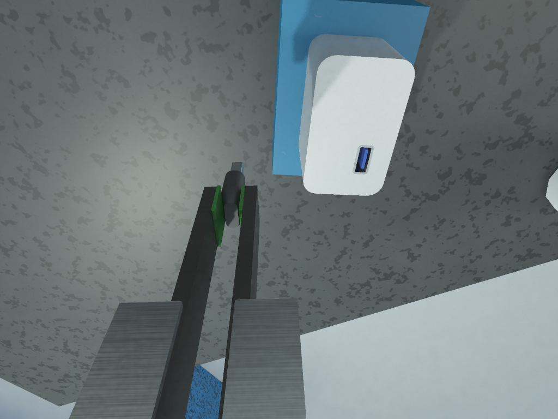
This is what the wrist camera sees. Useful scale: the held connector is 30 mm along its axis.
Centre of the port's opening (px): [363, 160]
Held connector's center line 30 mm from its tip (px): [231, 214]
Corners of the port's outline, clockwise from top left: [360, 147], [371, 147], [365, 172], [354, 171]
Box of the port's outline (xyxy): [354, 147, 371, 172]
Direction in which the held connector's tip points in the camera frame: [-0.01, -0.55, 0.83]
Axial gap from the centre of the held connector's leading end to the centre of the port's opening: 9.3 mm
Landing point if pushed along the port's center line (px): [240, 163]
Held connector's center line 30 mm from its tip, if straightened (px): [232, 219]
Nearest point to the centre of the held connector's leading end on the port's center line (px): [367, 171]
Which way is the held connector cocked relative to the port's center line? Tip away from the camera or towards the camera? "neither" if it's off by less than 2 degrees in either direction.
Away
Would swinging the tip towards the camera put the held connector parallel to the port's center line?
Yes
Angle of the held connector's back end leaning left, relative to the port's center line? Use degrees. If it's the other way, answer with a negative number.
-1
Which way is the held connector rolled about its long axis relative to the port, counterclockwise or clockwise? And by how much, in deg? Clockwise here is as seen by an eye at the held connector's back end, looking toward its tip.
Counterclockwise, 5 degrees
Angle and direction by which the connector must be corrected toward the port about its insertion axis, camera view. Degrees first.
5° clockwise
